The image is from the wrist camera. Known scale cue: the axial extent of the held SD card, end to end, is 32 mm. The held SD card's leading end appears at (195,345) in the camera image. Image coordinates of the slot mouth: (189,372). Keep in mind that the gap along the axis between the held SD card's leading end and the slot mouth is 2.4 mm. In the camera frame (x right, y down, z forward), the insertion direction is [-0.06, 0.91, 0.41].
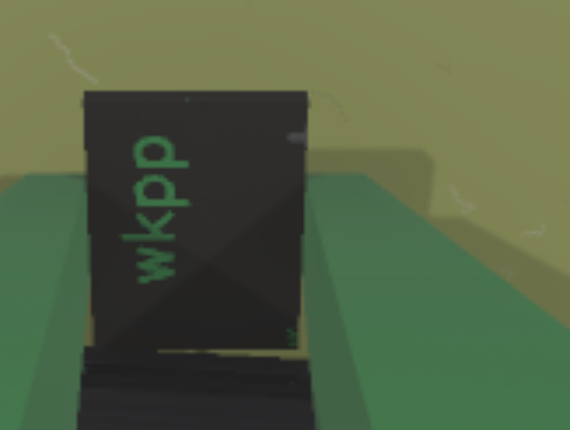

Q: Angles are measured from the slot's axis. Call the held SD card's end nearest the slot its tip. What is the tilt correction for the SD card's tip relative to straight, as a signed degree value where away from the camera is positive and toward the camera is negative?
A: -3.8°
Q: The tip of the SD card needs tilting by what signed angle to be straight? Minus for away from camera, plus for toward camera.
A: +3.8°
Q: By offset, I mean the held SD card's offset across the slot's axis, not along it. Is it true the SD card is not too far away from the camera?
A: No
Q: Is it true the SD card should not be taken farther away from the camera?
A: Yes
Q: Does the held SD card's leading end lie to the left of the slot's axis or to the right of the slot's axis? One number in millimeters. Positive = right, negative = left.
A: +0.6
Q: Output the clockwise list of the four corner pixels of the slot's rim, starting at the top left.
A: (85,360), (292,372), (293,383), (83,371)
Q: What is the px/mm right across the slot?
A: 8.6
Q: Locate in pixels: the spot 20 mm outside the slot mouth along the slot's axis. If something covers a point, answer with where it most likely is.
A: (199,216)
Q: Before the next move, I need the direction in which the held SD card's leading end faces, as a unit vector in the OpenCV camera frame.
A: [0.00, 0.88, 0.47]
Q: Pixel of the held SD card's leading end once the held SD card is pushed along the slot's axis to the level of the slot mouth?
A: (194,363)
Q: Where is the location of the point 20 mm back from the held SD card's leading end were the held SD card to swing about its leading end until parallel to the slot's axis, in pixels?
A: (206,189)
